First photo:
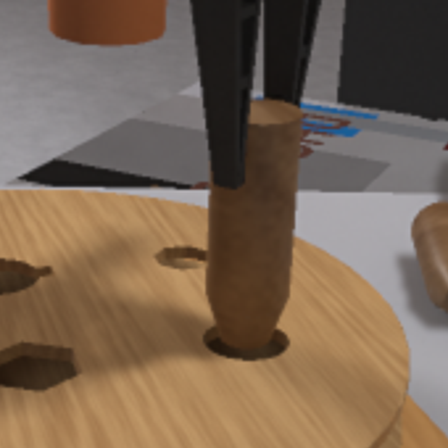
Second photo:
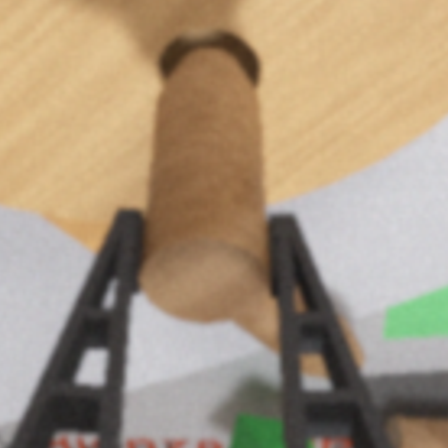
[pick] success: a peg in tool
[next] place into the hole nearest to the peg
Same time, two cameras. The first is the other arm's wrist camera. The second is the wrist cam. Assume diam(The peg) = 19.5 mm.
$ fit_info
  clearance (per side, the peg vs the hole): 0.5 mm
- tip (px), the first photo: (245, 337)
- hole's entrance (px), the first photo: (246, 340)
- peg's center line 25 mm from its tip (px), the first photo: (250, 239)
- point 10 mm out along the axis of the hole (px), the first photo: (248, 301)
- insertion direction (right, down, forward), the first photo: [-0.02, 0.89, 0.46]
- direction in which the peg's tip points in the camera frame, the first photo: [-0.03, 0.89, 0.46]
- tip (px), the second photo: (209, 72)
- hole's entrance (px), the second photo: (209, 72)
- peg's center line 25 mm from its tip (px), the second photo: (207, 156)
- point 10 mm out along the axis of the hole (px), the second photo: (208, 103)
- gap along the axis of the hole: 1 mm
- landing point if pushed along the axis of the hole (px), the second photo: (209, 70)
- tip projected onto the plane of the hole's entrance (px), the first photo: (245, 339)
